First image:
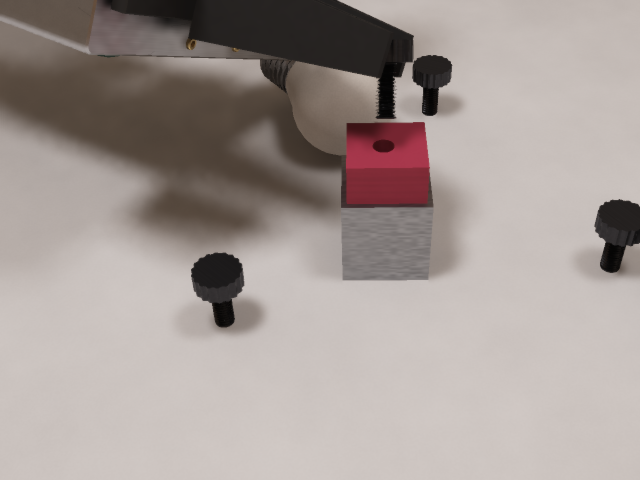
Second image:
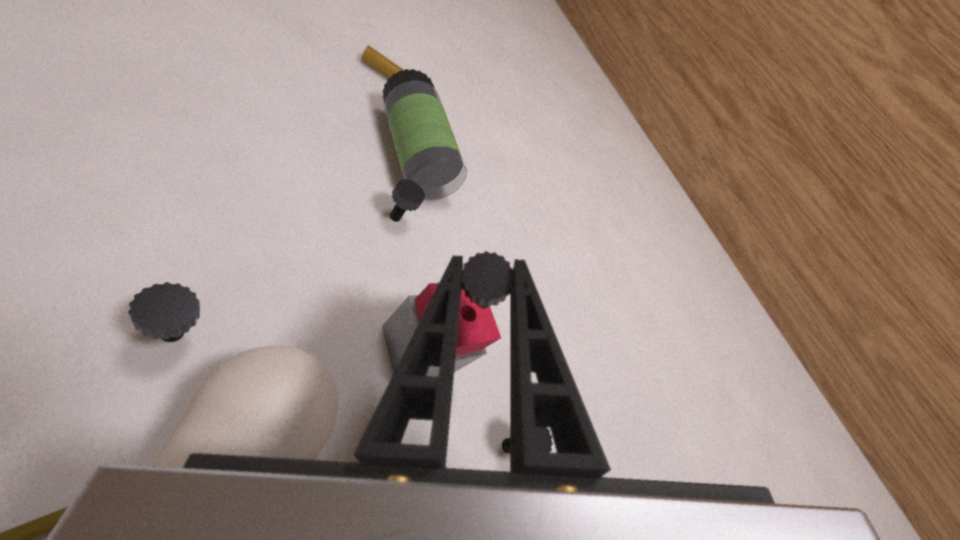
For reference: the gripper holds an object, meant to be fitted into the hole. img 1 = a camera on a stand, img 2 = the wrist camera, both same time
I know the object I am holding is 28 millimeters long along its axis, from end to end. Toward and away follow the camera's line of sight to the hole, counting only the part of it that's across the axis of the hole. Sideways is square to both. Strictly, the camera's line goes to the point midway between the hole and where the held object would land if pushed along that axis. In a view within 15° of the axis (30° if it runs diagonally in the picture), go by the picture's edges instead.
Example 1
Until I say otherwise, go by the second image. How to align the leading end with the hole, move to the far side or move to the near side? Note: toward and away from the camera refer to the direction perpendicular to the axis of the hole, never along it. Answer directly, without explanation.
Near side

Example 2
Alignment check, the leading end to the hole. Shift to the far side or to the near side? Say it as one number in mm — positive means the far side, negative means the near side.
-0.8

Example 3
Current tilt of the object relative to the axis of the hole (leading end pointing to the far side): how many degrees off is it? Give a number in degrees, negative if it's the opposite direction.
+29

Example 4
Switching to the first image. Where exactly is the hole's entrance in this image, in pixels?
(383, 146)

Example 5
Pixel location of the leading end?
(386, 118)

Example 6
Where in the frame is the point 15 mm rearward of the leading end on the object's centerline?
(386, 76)

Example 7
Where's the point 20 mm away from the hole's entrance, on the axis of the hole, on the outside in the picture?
(384, 100)

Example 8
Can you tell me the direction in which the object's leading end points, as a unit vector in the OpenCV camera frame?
[0.01, 0.98, 0.18]

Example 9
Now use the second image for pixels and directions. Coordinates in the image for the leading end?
(484, 300)

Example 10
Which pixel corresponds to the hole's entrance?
(468, 313)

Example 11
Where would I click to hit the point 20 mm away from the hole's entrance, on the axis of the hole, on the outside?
(492, 294)

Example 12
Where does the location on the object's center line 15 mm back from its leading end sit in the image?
(486, 287)

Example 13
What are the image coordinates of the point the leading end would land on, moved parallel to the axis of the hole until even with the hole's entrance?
(469, 311)

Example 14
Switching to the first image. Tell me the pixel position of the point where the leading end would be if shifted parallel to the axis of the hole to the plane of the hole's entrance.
(385, 147)

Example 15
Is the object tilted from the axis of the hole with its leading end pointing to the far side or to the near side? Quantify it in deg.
31° to the near side

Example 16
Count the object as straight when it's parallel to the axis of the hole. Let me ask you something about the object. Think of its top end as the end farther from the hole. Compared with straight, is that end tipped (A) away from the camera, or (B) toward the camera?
A
